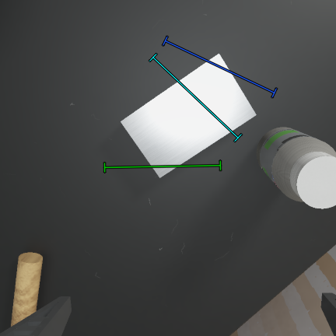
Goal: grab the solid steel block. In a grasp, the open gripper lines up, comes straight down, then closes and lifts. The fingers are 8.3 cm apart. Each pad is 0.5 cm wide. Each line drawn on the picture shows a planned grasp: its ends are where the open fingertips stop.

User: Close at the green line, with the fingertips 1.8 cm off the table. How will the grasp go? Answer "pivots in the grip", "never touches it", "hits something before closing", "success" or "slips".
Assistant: slips
